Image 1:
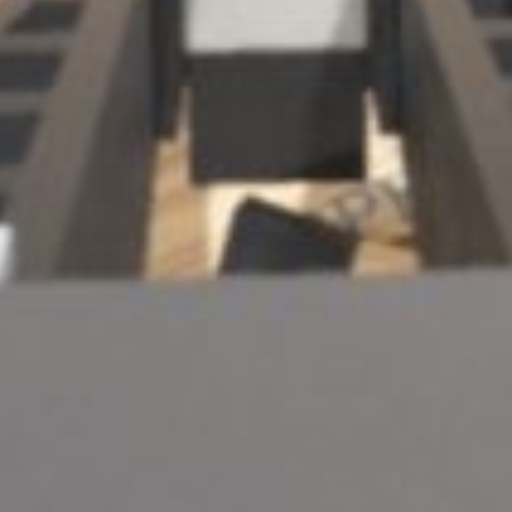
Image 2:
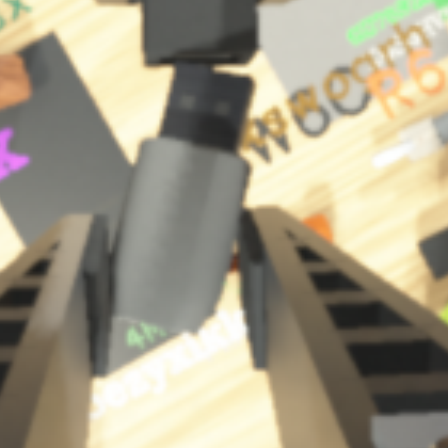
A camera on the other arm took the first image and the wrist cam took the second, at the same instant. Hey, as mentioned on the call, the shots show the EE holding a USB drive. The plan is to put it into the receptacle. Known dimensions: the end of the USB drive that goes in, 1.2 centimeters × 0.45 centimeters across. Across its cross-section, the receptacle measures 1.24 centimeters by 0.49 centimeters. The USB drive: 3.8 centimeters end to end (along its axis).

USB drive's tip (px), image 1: [298, 220]
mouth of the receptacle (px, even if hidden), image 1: [279, 167]
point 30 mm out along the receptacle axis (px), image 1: [286, 445]
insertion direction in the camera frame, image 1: [-0.03, -0.97, -0.25]
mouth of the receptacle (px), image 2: [200, 60]
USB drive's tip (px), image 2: [216, 72]
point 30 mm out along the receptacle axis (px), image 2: [208, 258]
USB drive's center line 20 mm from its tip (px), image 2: [184, 203]
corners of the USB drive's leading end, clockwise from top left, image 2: [174, 60], [254, 74], [258, 83], [181, 69]
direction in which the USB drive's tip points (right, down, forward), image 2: [0.24, -0.97, 0.09]
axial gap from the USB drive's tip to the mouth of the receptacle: 3.1 mm
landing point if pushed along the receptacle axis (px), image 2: [215, 51]
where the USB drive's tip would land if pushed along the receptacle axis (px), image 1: [297, 189]
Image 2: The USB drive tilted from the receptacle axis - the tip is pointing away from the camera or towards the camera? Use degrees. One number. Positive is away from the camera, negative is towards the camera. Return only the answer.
2
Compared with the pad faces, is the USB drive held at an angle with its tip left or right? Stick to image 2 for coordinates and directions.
right
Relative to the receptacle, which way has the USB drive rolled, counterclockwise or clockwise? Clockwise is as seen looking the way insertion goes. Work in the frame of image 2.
counterclockwise
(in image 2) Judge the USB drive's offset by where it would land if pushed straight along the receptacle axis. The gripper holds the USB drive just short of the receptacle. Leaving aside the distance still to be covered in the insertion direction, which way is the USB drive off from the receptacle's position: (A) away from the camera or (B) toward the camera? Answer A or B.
B
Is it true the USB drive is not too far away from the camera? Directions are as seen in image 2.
Yes
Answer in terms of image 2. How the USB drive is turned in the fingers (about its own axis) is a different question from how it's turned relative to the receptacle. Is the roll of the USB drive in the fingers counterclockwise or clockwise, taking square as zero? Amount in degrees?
12° counterclockwise
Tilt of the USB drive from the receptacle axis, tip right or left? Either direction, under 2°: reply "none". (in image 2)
right
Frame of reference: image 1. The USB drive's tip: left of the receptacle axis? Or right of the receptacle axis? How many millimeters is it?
1.7 mm right
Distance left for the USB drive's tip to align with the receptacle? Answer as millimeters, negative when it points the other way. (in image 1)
1.7
